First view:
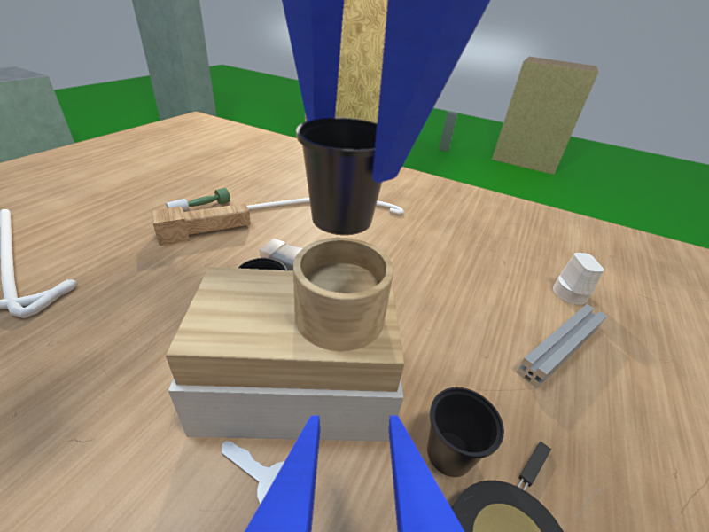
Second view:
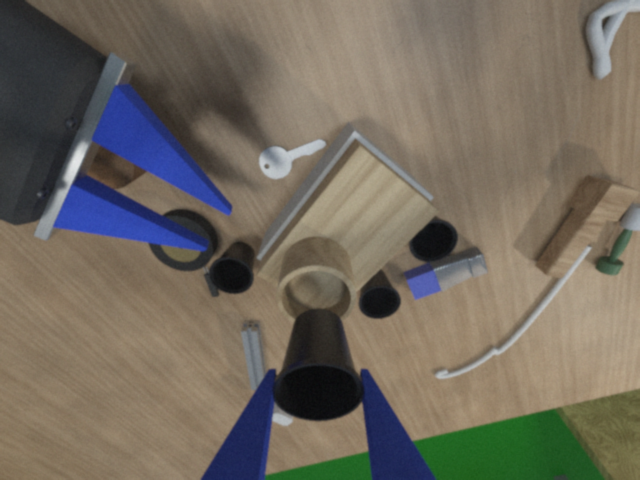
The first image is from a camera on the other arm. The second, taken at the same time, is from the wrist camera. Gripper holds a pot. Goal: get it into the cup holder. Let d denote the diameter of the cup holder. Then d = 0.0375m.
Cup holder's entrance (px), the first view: x=343, y=264
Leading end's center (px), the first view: x=342, y=219
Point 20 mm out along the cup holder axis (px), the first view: x=346, y=224
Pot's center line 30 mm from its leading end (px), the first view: x=346, y=143
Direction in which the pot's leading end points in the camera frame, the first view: [-0.07, 0.79, 0.61]
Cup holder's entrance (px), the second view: x=316, y=299
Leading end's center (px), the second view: x=318, y=327
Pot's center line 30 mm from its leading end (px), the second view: x=318, y=385
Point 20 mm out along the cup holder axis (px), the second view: x=316, y=326
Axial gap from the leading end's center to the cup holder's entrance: 22.7 mm
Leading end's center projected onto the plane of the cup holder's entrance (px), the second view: x=318, y=296
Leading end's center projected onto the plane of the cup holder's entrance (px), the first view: x=339, y=264

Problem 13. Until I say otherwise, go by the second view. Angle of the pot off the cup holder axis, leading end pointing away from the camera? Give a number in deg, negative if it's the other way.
0

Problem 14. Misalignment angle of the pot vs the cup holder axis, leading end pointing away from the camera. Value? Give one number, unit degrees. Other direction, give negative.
0

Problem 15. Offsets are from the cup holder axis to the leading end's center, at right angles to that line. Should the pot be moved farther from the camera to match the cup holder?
Yes

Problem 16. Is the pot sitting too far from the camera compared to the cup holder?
No

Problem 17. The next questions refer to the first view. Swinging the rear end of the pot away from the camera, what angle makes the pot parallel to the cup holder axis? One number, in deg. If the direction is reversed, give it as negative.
0

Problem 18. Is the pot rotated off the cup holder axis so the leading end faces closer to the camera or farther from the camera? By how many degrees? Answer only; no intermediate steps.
0°
